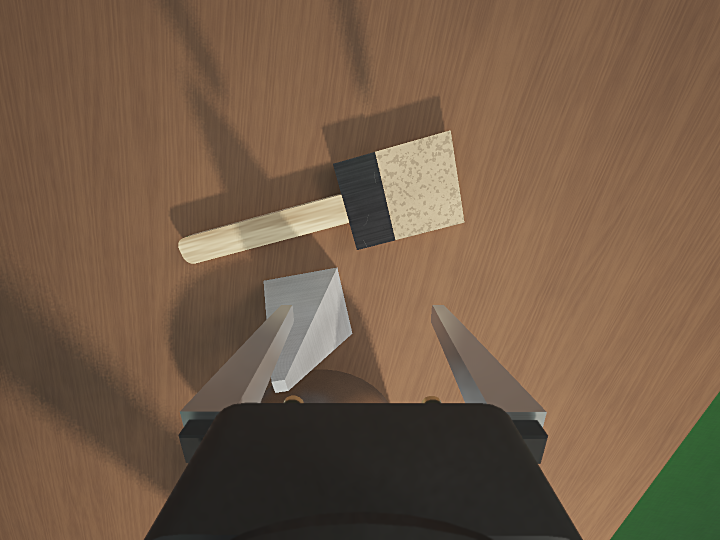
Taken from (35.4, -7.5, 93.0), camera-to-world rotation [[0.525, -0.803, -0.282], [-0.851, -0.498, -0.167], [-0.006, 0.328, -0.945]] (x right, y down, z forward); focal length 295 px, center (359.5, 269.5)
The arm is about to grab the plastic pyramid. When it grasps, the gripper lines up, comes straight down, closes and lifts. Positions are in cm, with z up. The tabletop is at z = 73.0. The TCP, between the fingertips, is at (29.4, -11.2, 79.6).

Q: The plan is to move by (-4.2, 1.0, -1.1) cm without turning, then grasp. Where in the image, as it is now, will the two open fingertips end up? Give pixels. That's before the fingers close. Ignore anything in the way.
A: (248, 351) and (370, 351)

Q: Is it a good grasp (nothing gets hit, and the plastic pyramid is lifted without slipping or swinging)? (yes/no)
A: yes
